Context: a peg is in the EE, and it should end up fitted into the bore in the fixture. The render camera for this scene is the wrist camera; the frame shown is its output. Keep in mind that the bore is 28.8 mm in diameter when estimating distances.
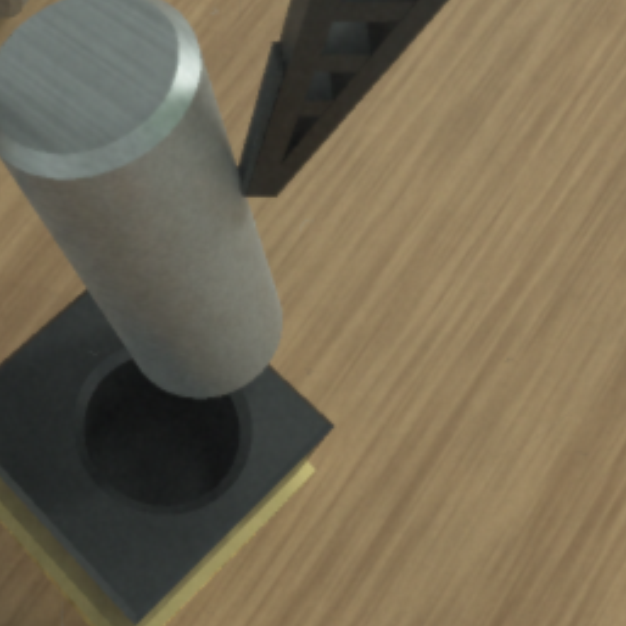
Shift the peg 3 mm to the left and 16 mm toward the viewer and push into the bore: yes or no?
No. Swing the peg's back end 17° to the right, pivoting on its tip. Then make that move, and guide it straight in.
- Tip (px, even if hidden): (206, 328)
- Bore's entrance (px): (162, 424)
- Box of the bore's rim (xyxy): [84, 351, 241, 503]
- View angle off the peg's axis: 26°
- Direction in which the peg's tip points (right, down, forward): [0.31, 0.45, 0.83]
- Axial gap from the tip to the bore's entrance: 12 mm
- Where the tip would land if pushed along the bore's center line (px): (199, 352)
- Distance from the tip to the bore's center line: 16 mm
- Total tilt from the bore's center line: 17°
